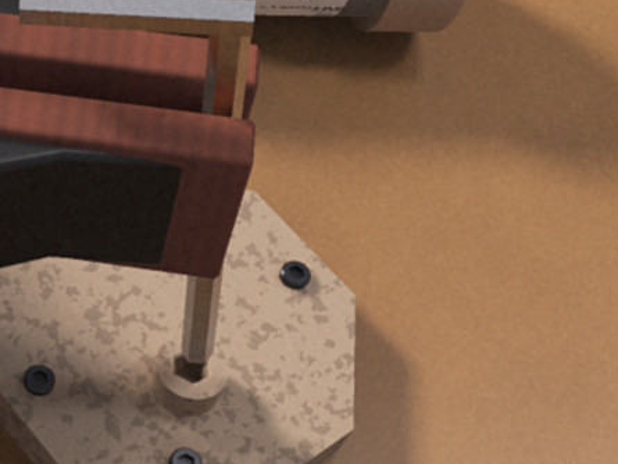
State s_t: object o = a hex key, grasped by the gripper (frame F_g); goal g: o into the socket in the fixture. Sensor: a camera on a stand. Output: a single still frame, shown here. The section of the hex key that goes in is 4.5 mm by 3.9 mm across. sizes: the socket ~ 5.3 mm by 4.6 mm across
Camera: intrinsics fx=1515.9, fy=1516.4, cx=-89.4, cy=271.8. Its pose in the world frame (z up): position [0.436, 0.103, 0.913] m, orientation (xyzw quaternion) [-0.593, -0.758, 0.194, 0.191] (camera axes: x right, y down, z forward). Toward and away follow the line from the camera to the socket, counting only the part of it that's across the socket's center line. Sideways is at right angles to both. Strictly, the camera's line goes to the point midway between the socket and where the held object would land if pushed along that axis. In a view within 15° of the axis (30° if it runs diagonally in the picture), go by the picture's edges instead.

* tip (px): (196, 352)
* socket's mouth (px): (192, 366)
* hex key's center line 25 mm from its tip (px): (208, 243)
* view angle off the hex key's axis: 34°
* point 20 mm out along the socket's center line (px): (225, 295)
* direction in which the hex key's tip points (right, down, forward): [0.09, 0.60, 0.80]
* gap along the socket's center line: 4.0 mm
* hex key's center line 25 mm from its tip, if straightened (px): (240, 258)
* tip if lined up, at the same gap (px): (198, 353)
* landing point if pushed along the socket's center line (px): (190, 365)

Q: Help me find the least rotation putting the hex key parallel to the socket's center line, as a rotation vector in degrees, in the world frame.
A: [-10, 3, 0]

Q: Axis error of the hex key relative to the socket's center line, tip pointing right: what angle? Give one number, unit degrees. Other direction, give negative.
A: 10

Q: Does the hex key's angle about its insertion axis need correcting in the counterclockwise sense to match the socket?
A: No.

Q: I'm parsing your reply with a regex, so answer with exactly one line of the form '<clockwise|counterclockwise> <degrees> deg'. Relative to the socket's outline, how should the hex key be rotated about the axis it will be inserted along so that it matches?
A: clockwise 22 deg

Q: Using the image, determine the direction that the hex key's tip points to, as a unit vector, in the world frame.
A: [0.06, 0.17, -0.98]

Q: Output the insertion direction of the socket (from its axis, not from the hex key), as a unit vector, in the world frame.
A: [0.00, 0.00, -1.00]

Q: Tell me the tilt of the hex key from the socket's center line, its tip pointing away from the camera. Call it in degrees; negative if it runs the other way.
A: -1
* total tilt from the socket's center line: 10°
